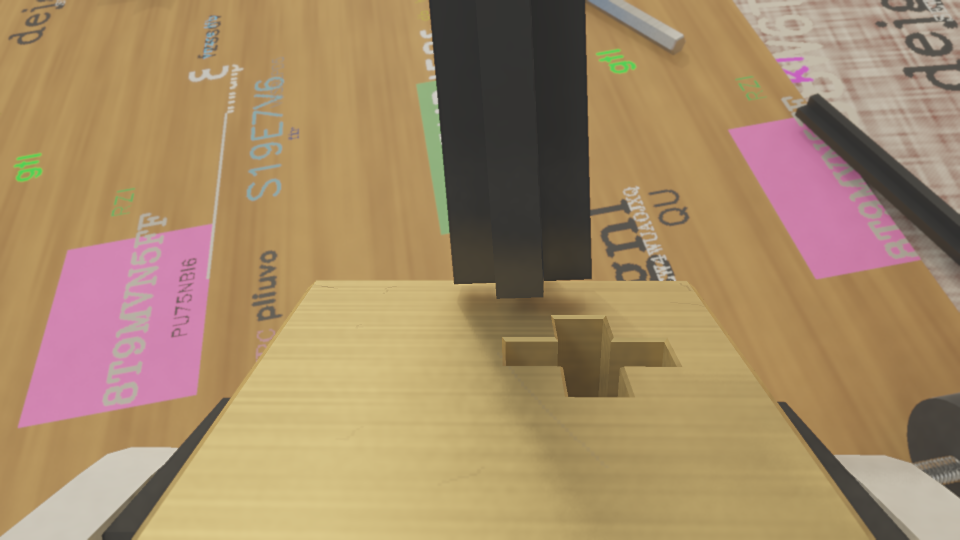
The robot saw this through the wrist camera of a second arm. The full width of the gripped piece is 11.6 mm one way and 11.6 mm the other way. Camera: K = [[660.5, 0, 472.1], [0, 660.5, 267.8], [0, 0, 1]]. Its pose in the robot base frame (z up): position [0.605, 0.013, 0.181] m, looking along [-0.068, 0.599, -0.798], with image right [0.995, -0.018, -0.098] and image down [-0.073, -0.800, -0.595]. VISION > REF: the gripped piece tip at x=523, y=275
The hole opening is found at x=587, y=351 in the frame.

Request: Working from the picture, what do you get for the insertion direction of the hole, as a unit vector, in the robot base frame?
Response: [-0.08, -0.53, -0.84]
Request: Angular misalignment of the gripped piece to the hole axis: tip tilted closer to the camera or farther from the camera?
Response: closer
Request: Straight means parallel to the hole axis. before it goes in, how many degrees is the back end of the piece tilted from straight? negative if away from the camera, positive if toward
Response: -3.4°
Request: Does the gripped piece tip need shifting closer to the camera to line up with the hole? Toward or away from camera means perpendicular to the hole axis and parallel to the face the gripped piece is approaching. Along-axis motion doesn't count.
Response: yes
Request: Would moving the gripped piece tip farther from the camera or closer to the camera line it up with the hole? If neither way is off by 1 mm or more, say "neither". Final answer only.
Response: closer
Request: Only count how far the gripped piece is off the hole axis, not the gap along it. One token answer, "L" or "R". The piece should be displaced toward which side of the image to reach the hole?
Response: R
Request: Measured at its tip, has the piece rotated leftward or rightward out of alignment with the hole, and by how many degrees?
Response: Rightward, 4.0°
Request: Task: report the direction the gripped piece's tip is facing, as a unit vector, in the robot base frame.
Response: [-0.01, -0.59, -0.81]
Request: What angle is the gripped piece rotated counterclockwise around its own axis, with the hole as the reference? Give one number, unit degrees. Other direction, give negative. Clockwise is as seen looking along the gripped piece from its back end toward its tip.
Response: -4.3
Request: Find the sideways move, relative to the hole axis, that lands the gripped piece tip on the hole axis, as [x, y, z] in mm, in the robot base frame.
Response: [4.3, -9.2, 5.5]
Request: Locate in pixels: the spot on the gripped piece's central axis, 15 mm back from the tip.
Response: x=512, y=96
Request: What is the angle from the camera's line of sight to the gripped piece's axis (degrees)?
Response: 72.1
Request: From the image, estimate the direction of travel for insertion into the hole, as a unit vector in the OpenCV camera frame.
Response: [0.01, 0.93, 0.36]
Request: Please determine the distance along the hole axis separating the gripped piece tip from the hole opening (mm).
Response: 1.7
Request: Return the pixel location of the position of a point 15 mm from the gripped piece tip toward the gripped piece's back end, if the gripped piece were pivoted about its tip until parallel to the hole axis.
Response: x=525, y=97
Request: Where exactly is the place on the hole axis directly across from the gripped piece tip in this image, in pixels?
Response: x=589, y=330
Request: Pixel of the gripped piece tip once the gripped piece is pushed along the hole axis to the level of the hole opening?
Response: x=522, y=292
